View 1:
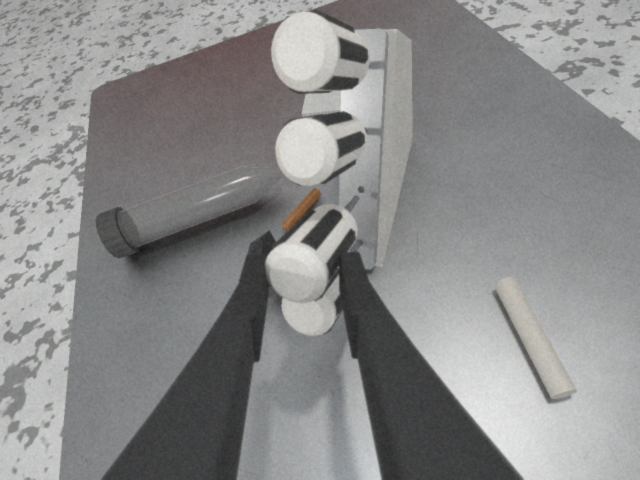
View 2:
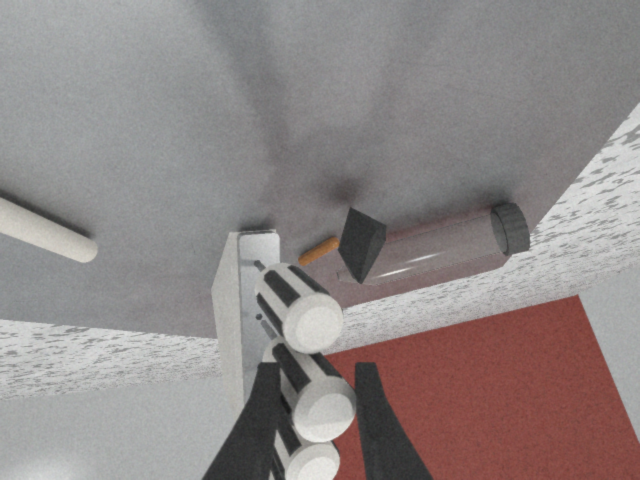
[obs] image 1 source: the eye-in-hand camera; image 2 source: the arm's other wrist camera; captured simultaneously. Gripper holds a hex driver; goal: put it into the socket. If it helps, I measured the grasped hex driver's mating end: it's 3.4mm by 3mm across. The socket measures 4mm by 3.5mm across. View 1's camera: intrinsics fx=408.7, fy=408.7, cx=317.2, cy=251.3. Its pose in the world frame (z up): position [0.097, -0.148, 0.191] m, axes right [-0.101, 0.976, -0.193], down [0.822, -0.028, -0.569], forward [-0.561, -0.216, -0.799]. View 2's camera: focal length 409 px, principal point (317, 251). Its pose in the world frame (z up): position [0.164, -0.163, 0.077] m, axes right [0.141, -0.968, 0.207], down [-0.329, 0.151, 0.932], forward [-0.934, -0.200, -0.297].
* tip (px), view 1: (356, 198)
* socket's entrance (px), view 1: (361, 189)
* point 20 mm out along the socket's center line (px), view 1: (350, 199)
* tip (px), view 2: (263, 322)
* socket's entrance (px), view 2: (259, 316)
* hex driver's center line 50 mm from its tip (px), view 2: (295, 367)
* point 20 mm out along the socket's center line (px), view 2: (269, 333)
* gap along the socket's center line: 11.4 mm
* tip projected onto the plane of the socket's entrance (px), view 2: (257, 313)
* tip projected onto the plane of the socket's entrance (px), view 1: (362, 193)
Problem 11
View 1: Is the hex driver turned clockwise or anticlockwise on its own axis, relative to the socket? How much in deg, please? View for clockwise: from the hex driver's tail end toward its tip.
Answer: Can't tell exactly from this view: somewhere between 14 degrees clockwise and 22 degrees anticlockwise. A closer look or another angle would help.
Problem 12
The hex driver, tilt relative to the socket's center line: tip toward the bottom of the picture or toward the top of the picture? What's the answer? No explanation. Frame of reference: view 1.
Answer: up
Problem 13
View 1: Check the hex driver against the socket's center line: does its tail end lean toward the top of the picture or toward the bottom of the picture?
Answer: down
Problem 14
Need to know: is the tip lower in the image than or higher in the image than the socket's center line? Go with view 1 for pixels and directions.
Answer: lower
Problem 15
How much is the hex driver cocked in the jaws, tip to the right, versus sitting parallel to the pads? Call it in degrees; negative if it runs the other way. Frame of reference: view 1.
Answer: 21
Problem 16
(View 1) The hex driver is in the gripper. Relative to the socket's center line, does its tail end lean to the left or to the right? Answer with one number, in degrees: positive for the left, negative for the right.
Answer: -1
